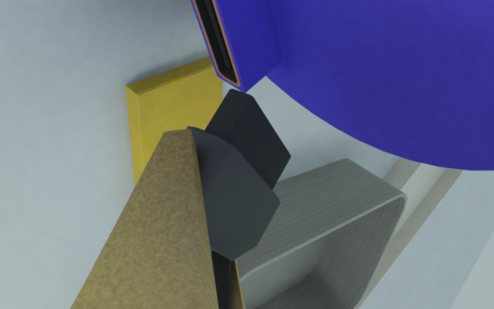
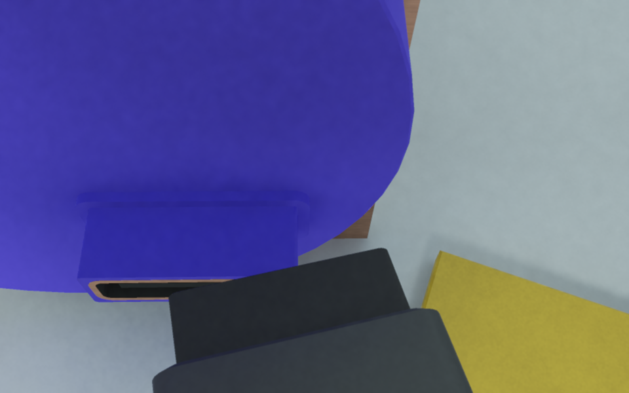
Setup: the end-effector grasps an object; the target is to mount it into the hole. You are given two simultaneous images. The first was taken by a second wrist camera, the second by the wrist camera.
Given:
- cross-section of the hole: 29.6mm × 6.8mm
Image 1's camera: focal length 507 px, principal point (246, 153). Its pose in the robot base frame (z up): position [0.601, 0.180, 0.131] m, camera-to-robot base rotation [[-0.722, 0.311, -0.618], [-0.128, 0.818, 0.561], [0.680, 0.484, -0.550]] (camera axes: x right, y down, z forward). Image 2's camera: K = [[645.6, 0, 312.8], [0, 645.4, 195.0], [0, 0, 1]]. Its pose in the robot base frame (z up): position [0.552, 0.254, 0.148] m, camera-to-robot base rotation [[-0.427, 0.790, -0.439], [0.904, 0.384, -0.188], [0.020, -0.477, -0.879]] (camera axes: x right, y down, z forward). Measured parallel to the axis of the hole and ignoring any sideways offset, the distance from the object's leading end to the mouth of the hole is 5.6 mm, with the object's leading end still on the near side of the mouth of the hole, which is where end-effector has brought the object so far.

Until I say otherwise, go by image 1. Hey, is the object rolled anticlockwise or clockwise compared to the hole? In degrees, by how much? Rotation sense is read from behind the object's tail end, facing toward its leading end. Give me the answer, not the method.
Anticlockwise, 1°
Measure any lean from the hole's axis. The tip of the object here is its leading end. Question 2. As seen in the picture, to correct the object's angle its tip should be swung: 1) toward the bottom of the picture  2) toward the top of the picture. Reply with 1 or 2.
1
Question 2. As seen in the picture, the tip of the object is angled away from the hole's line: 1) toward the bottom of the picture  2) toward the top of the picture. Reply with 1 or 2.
2
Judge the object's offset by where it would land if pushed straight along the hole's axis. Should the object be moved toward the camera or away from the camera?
away from the camera
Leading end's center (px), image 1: (263, 125)
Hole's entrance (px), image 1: (214, 32)
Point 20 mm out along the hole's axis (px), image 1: (146, 86)
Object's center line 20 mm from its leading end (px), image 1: (218, 201)
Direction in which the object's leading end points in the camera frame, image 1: [0.49, -0.84, 0.23]
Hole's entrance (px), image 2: (192, 289)
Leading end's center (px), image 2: (281, 281)
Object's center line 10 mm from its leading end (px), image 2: (298, 348)
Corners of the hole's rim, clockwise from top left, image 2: (93, 282), (284, 280), (285, 295), (104, 297)
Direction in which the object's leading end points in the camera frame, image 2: [-0.24, -0.74, 0.62]
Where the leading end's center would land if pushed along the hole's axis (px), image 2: (281, 242)
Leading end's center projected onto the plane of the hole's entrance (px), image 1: (280, 110)
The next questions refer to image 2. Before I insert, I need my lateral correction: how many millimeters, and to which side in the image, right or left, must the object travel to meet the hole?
12.7 mm, left
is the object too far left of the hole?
no
